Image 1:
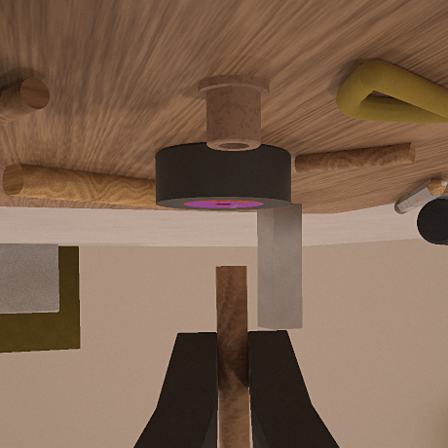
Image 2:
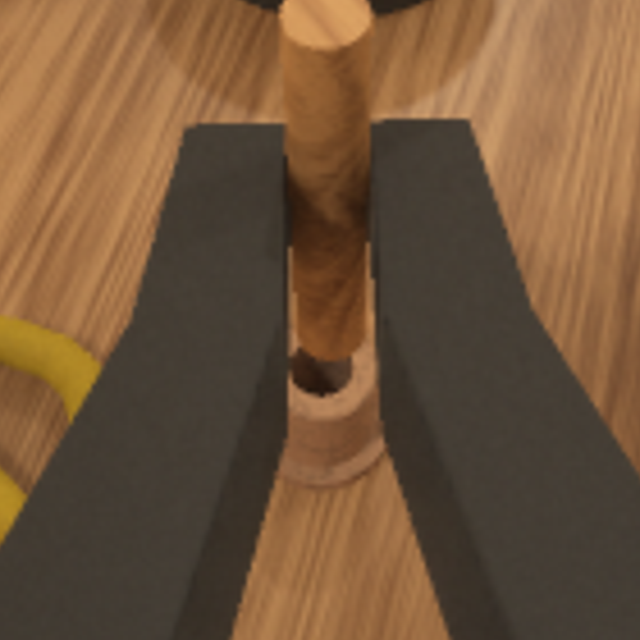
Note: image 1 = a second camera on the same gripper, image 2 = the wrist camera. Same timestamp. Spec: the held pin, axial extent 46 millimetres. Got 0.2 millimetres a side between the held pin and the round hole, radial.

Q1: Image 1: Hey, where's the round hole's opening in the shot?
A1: (233, 146)
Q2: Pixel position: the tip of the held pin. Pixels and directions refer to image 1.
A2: (231, 266)
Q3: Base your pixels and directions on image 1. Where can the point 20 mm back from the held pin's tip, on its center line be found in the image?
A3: (232, 354)
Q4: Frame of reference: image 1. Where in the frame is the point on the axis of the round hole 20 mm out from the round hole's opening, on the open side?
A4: (234, 228)
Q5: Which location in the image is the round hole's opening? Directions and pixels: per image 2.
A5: (321, 367)
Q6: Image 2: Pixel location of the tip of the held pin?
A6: (331, 329)
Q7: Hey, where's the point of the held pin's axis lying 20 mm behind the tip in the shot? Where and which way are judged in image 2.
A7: (329, 209)
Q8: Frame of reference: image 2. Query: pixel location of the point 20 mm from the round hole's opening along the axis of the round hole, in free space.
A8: (321, 275)
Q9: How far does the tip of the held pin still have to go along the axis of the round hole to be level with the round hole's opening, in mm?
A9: 29 mm
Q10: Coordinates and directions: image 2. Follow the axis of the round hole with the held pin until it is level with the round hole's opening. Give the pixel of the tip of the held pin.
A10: (330, 462)
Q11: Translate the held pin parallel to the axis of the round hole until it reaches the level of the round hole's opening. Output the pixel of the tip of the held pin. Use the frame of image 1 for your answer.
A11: (230, 135)
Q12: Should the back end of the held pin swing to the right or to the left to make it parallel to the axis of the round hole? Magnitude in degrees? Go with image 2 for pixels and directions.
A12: 1° right
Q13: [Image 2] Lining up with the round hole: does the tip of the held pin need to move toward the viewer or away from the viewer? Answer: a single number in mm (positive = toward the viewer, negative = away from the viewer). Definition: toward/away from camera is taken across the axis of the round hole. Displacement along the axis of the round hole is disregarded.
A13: -12
